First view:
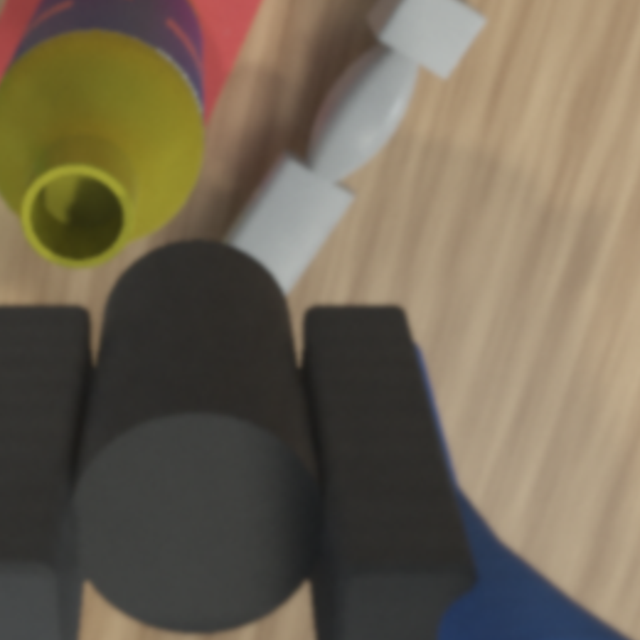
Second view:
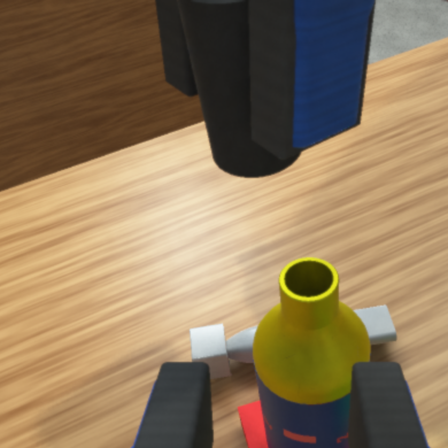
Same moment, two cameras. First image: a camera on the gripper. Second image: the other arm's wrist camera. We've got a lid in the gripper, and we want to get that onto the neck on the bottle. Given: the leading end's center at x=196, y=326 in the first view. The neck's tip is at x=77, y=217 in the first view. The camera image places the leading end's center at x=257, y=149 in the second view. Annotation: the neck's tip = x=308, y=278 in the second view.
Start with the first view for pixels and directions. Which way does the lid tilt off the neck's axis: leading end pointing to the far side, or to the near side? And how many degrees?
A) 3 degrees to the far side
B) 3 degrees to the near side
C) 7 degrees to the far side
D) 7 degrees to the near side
A
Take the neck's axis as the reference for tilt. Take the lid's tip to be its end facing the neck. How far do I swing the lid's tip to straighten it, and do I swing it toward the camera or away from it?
3°, toward the camera
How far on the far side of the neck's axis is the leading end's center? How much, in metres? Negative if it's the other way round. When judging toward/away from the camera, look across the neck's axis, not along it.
-0.002
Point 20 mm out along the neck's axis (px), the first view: x=57, y=303
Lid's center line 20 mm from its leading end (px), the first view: x=196, y=445
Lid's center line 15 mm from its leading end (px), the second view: x=246, y=73
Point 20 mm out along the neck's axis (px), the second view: x=306, y=202
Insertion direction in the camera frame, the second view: [0.06, 0.66, 0.75]
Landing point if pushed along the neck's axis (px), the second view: x=267, y=246
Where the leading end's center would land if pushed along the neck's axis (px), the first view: x=196, y=215
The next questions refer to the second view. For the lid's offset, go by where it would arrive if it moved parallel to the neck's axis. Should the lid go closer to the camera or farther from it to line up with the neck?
Closer
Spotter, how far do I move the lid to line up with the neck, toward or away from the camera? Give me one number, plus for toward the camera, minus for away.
+10 mm
